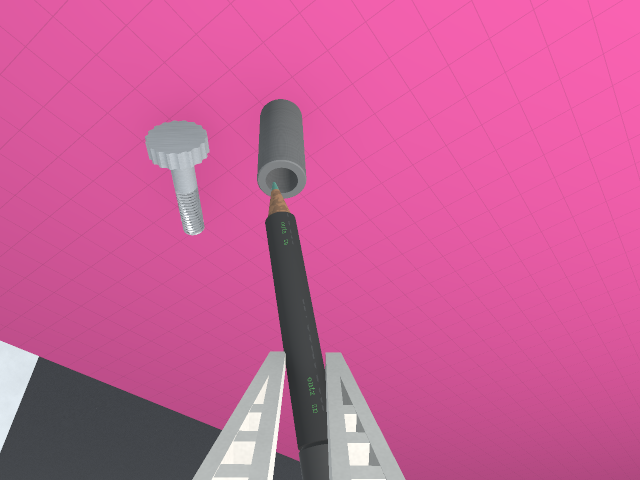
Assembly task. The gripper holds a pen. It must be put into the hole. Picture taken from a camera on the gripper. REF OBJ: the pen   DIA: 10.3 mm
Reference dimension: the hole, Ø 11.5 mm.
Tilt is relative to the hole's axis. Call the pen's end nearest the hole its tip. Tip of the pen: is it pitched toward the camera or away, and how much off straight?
Toward, 9.0°
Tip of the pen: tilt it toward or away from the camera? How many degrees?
Away, 9.0°
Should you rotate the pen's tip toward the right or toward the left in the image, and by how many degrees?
Toward the right, 7.4°
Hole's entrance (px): (281, 180)
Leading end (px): (273, 182)
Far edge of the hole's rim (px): (281, 193)
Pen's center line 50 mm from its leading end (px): (295, 307)
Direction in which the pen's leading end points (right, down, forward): [-0.18, -0.81, 0.56]
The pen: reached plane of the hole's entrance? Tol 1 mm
Yes
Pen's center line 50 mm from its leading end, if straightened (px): (272, 294)
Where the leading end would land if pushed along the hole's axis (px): (273, 182)
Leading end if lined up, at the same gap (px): (281, 181)
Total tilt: 11.7 degrees
